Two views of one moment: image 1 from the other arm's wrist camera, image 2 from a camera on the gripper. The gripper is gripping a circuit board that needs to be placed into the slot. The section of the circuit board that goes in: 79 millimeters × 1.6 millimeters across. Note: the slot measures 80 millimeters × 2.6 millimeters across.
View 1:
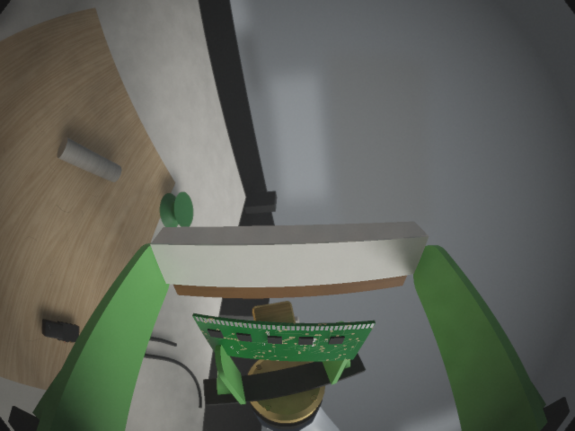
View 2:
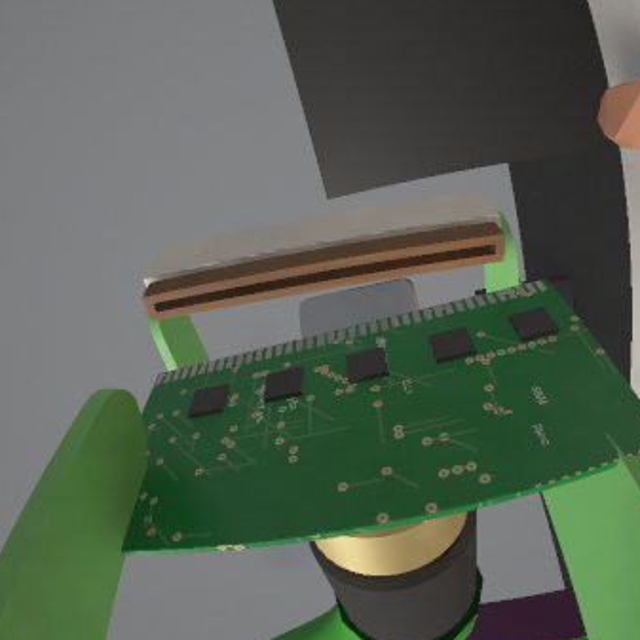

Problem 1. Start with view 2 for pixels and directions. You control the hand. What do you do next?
Swing the circuit board's tail end 3 degrees farther from the camera, pivoting on its leading end. Turn it 6 degrees clockwise, as seen from its tail end. Move the circuit board 4.4 mm left and 1.0 mm closer to the camera. Then slide it straight in.
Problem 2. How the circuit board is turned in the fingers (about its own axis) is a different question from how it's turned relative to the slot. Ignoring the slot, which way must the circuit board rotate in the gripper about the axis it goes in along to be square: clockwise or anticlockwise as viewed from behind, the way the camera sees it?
clockwise
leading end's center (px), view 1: (282, 323)
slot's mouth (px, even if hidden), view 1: (293, 290)
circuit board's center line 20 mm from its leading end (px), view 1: (282, 343)
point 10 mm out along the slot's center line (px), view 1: (292, 307)
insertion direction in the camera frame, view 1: [0.01, -0.88, -0.47]
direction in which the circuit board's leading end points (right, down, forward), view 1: [0.00, -0.86, -0.52]
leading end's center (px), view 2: (344, 331)
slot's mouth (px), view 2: (319, 277)
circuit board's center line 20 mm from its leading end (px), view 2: (349, 404)
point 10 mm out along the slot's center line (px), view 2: (320, 301)
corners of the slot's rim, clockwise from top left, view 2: (156, 303), (492, 244), (492, 254), (159, 311)
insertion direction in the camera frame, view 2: [-0.03, -0.59, 0.81]
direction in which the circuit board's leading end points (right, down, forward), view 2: [-0.01, -0.55, 0.84]
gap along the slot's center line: 19.3 mm
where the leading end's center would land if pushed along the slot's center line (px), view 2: (339, 279)
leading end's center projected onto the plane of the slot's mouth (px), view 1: (281, 293)
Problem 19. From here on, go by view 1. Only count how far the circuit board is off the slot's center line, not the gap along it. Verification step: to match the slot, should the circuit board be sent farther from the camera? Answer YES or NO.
YES
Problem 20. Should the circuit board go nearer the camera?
No
